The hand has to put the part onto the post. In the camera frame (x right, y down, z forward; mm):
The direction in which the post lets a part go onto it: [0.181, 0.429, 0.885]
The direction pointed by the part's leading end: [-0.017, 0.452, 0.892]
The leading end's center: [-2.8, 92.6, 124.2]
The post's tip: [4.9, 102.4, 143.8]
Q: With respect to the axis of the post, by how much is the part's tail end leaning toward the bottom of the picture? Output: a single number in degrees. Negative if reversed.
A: -1
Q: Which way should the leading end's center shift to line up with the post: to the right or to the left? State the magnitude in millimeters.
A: right, 3.6 mm
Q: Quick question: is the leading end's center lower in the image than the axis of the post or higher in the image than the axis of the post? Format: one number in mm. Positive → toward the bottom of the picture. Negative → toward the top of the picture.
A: -0.2
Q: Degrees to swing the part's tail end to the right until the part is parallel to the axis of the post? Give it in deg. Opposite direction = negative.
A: -11
